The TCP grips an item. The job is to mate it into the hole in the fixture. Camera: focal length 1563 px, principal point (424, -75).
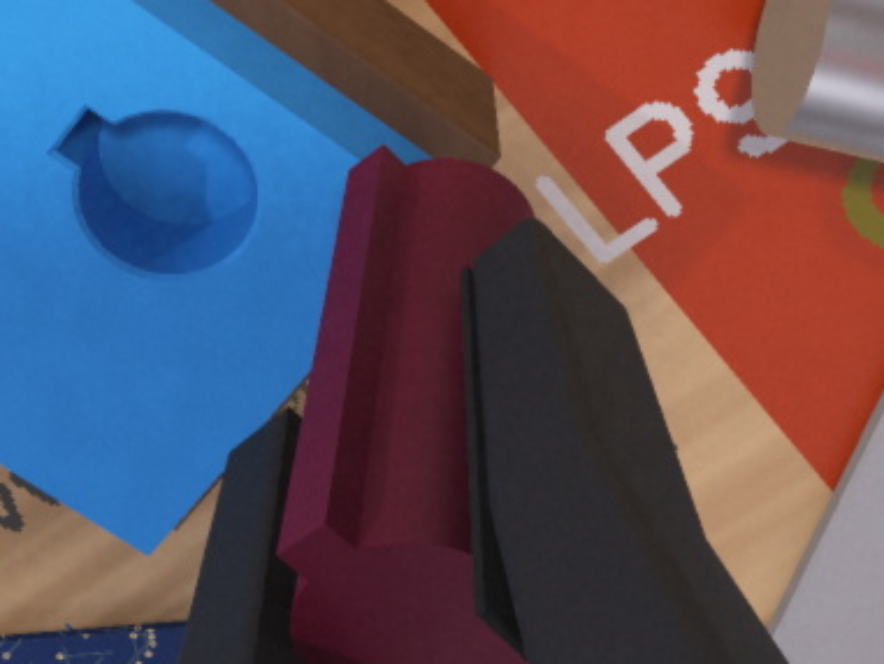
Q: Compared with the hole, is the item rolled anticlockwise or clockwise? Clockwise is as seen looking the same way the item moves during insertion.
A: Clockwise
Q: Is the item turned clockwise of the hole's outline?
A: Yes.
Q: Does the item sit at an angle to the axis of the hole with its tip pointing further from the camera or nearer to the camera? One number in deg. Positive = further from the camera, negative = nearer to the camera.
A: -7
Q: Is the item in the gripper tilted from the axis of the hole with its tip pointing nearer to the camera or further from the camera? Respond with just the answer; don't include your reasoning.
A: Nearer
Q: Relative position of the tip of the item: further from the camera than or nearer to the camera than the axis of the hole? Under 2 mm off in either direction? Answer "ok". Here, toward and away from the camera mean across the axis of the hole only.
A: Nearer
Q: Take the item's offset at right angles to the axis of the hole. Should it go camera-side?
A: No.
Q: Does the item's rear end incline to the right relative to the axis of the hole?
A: No
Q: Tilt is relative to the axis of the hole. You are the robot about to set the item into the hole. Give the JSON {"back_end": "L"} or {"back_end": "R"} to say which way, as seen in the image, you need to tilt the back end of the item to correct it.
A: {"back_end": "R"}
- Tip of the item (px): (447, 234)
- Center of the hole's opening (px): (167, 197)
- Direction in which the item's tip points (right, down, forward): [0.06, -0.41, 0.91]
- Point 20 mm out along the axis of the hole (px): (132, 300)
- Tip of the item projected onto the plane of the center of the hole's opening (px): (445, 167)
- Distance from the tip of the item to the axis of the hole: 29 mm
